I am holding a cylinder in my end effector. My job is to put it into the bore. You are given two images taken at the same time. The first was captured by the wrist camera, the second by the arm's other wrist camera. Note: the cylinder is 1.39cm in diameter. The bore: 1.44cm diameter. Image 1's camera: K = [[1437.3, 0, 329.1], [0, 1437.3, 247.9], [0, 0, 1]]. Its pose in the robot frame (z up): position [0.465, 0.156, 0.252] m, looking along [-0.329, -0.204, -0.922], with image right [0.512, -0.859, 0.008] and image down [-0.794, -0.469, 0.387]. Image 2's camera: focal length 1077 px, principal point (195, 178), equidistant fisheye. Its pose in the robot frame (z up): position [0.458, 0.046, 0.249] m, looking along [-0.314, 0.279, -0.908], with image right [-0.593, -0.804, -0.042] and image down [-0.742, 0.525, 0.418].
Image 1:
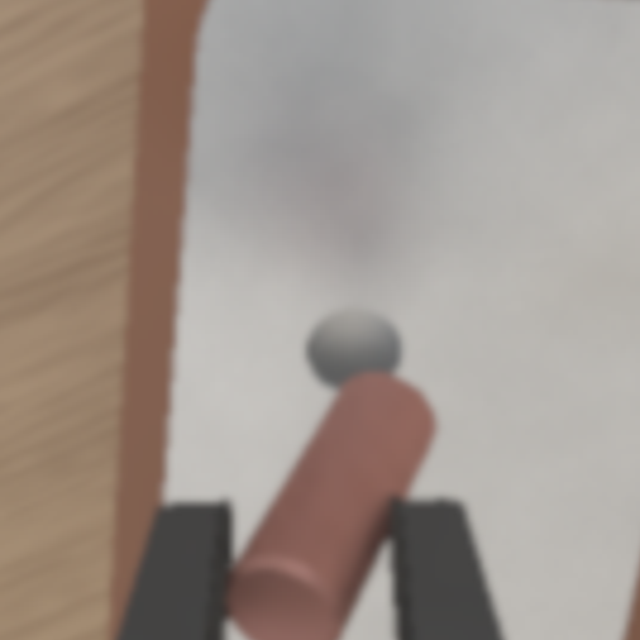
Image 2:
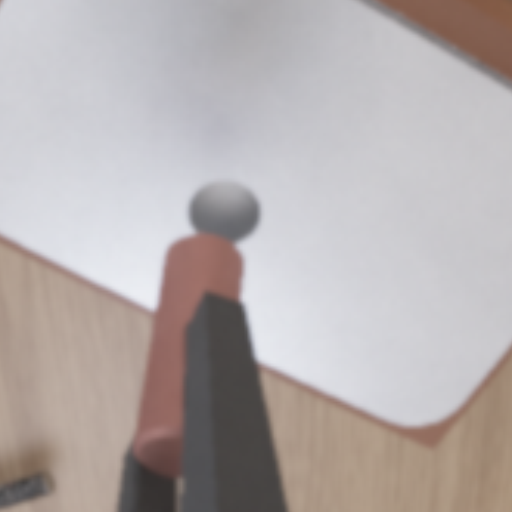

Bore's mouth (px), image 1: (354, 352)
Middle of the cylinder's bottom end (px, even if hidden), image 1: (386, 415)
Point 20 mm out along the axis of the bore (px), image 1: (357, 419)
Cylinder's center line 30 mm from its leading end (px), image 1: (310, 557)
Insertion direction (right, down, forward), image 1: [-0.01, -0.39, 0.92]
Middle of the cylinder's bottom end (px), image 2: (205, 257)
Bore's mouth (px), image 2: (224, 213)
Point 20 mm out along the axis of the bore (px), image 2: (222, 263)
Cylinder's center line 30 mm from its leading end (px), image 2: (186, 403)
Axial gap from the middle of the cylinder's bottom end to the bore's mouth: 27.0 mm
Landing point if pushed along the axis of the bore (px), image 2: (209, 190)
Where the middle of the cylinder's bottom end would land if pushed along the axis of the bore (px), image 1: (378, 324)

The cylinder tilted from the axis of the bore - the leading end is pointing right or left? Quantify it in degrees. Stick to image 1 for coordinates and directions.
Right, 19°

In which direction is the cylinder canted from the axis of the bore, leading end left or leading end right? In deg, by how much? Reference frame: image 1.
Right, 19°

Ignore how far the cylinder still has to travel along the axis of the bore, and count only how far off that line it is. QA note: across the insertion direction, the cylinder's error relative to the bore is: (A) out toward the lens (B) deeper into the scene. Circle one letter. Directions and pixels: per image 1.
A

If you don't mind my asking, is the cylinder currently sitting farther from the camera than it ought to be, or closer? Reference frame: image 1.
closer

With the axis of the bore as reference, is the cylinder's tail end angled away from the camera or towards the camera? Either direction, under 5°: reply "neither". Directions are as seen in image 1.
neither

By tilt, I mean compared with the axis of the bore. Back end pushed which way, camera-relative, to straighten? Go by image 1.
Toward the camera.

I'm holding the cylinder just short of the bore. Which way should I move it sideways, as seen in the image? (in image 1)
Left.

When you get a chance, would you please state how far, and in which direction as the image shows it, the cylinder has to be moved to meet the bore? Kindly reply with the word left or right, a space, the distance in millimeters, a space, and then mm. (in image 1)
left 3.9 mm

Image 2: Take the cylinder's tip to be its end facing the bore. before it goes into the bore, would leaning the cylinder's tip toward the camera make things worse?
yes
